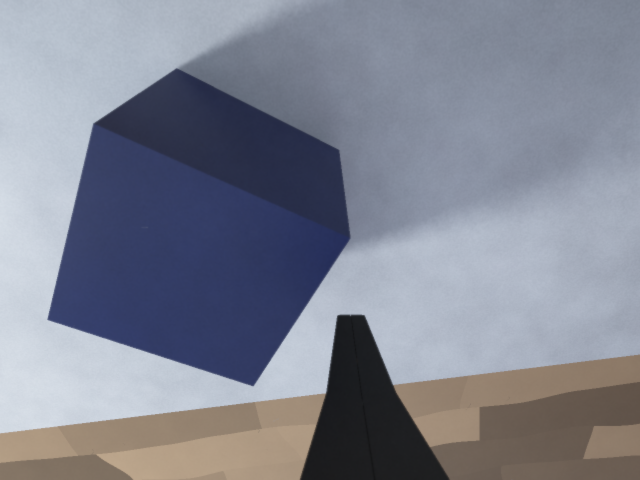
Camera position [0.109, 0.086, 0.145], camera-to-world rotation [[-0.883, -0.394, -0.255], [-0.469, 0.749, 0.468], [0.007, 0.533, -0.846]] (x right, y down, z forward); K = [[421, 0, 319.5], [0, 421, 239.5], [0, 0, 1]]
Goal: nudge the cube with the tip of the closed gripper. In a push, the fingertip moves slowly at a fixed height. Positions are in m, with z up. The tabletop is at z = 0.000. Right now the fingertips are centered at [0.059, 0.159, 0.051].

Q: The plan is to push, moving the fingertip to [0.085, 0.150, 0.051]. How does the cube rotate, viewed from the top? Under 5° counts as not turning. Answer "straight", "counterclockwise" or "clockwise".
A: counterclockwise

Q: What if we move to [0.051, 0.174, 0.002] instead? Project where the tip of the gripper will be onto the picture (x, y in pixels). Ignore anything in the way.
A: [341, 271]
